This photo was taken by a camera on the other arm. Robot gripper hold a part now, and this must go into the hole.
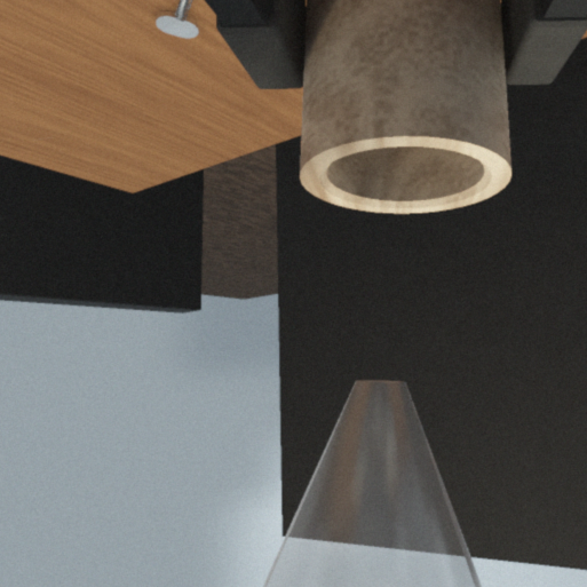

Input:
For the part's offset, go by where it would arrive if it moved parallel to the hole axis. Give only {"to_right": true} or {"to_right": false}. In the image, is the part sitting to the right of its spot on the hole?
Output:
{"to_right": false}
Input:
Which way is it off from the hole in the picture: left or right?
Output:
Left
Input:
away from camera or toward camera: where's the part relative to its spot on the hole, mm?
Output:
toward camera, 11.2 mm
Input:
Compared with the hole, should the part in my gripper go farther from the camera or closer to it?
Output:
It should go farther from the camera.
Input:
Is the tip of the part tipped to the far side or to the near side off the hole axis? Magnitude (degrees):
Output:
0.3° to the near side
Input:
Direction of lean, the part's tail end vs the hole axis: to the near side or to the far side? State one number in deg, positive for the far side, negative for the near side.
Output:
0.3
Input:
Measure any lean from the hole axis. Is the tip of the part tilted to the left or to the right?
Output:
The tip is tilted to the right.
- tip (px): [380, 381]
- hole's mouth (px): [405, 182]
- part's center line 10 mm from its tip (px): [377, 477]
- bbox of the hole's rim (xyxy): [326, 149, 484, 206]
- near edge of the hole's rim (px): [407, 149]
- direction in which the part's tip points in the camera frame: [0.03, -0.98, 0.22]
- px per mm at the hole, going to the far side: 2.4
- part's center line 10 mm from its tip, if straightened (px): [380, 477]
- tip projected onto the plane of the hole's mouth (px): [380, 150]
